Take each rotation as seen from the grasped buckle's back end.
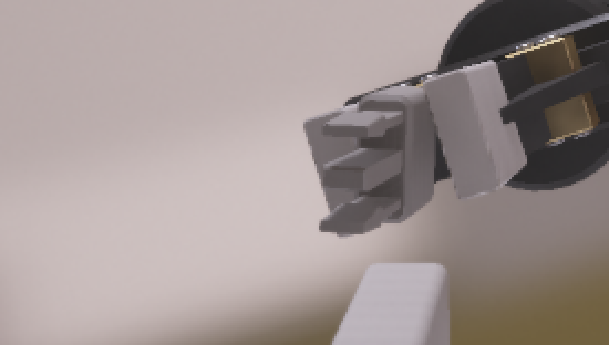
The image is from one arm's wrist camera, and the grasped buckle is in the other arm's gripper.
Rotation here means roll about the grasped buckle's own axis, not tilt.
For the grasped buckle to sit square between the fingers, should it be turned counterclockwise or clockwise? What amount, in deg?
20° clockwise
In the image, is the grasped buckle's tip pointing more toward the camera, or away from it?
Toward
